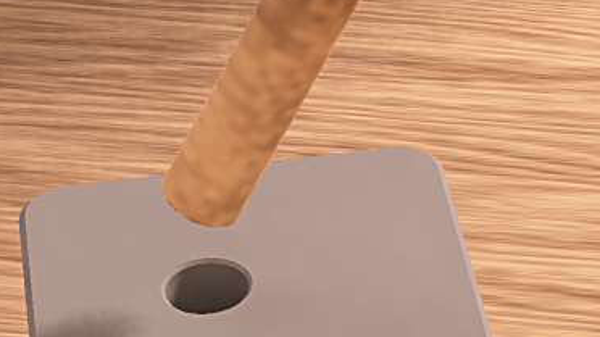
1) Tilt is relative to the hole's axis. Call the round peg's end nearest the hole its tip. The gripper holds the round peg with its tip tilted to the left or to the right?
The tip is tilted to the left.
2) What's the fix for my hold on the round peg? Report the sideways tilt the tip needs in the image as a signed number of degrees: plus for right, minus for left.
30°
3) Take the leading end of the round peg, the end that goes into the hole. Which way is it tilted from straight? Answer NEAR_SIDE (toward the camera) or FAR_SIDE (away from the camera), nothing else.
NEAR_SIDE
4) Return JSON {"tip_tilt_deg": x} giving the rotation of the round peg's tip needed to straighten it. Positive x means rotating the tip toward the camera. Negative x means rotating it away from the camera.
{"tip_tilt_deg": -3}
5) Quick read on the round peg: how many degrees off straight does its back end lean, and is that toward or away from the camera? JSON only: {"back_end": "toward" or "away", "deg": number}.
{"back_end": "away", "deg": 3}
